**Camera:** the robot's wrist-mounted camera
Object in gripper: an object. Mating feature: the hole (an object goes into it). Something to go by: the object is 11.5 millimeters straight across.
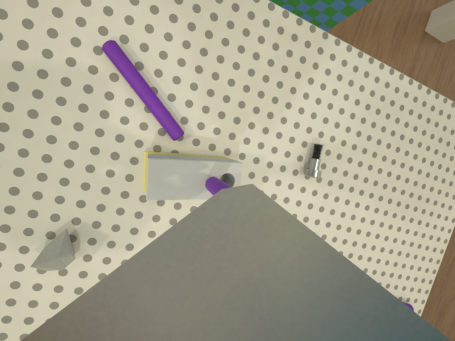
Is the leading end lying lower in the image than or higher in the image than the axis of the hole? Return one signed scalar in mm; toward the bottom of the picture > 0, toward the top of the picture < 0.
0.8
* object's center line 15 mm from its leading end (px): (218, 188)
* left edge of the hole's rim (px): (219, 182)
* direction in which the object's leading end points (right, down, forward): [-0.35, -0.14, 0.93]
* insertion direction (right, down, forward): [-0.35, -0.14, 0.93]
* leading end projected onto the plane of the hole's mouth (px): (211, 183)
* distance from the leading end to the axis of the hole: 12.0 mm
